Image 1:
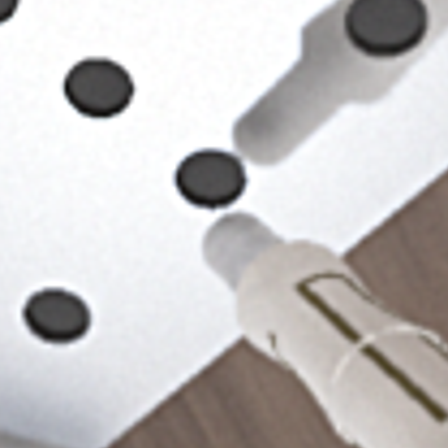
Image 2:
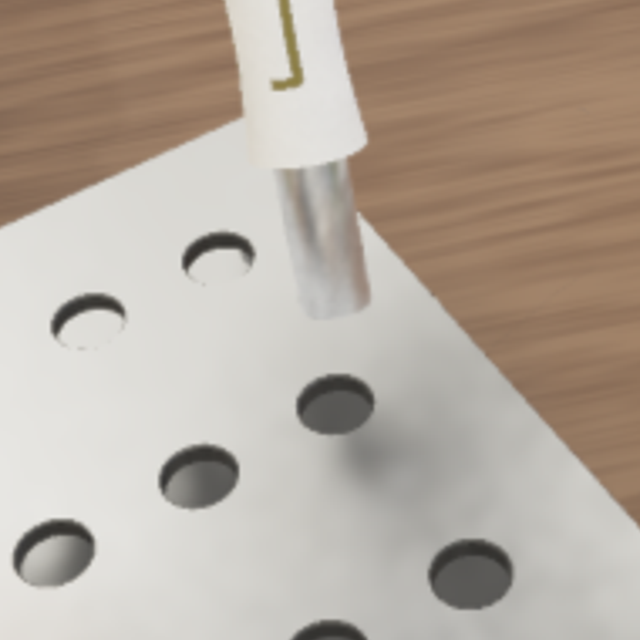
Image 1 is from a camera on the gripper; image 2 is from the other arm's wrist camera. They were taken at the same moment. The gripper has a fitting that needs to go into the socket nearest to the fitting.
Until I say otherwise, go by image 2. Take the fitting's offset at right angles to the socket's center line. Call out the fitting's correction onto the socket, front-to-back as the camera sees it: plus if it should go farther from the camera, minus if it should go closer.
-3 mm
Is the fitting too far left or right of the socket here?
right
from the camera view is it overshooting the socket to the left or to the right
to the right
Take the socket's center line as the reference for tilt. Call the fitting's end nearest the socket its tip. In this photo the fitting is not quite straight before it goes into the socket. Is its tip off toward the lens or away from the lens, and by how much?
Toward the lens, 27°
